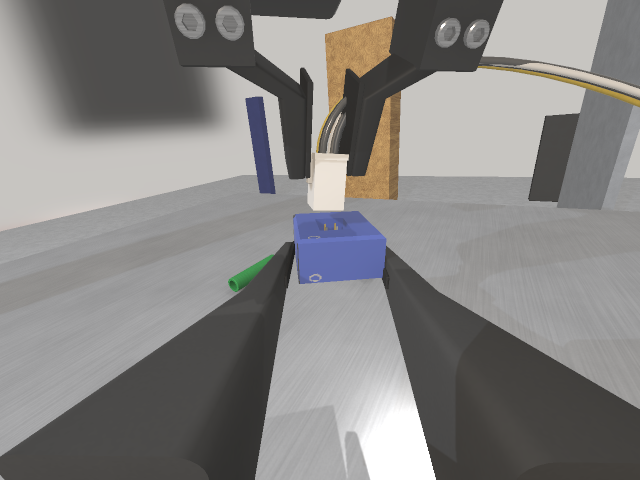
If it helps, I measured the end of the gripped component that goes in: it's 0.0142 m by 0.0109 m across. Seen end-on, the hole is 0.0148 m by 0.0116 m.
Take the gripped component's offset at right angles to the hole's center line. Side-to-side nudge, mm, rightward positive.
2.9 mm

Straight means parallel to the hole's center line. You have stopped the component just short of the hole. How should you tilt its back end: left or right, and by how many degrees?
Left, 3.2°

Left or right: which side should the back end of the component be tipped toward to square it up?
Left

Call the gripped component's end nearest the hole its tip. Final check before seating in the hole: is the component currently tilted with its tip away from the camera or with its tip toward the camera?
It is tilted with its tip 3.1° toward the camera.
